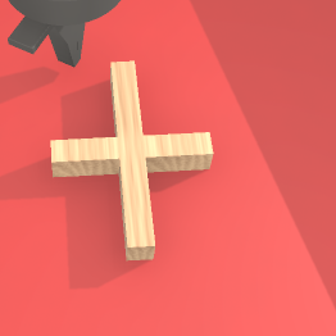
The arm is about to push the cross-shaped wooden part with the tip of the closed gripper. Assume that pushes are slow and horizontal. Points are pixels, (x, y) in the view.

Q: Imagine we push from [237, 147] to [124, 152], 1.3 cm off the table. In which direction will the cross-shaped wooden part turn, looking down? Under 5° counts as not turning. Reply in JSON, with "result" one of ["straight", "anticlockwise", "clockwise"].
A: {"result": "straight"}
